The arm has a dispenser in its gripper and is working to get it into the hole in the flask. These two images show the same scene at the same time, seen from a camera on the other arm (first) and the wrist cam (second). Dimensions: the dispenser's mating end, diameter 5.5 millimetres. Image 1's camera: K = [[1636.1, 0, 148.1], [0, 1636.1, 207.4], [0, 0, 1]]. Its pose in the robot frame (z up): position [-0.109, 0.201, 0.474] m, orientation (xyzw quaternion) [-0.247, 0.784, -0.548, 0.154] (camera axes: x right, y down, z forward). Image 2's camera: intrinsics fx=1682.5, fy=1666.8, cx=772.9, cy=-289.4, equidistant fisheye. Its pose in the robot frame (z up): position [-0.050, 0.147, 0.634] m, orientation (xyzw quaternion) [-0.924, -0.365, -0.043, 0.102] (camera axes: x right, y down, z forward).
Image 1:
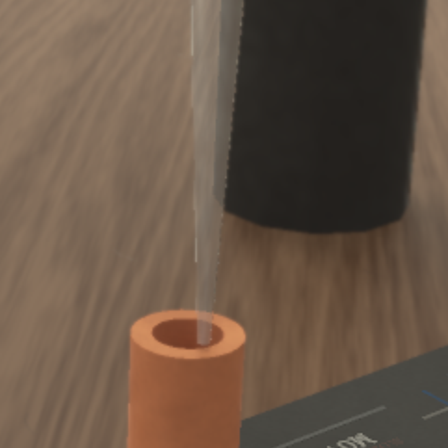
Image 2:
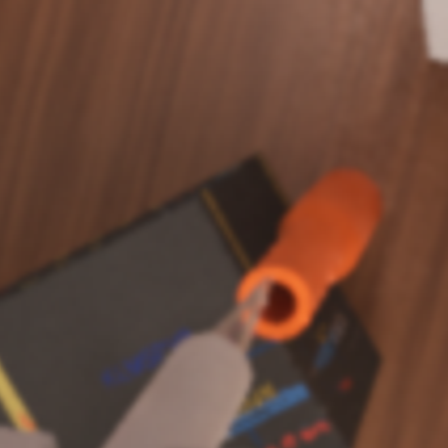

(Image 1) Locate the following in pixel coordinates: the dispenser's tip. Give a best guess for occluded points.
(203, 342)

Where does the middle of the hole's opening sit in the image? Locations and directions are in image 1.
(187, 333)

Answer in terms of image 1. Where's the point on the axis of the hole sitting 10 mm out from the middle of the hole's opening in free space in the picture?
(192, 223)

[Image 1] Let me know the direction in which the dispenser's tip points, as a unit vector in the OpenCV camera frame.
[-0.03, 0.96, 0.29]

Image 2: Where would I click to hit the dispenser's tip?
(268, 279)

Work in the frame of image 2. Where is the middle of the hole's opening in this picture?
(274, 303)

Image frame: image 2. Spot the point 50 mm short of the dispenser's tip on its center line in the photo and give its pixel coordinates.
(197, 393)

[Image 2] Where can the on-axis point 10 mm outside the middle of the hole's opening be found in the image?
(264, 318)

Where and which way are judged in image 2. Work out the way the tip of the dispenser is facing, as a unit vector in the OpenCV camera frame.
[-0.15, 0.10, 0.98]

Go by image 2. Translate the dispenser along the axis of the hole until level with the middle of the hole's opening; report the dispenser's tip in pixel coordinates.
(268, 278)

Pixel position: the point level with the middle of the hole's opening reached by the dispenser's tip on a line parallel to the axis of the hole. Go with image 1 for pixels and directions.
(203, 349)

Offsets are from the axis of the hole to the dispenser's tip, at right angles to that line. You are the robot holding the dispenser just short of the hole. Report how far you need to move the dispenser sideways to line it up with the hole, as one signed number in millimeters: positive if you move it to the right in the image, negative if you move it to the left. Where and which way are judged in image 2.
+0.7 mm

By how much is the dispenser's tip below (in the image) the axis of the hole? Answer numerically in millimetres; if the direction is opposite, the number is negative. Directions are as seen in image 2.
-3.3

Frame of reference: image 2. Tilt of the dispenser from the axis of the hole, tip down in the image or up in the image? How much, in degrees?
Up, 3 degrees

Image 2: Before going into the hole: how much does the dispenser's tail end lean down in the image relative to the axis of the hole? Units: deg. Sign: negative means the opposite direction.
3

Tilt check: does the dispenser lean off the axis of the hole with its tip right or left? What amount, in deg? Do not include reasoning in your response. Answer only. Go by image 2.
0 degrees
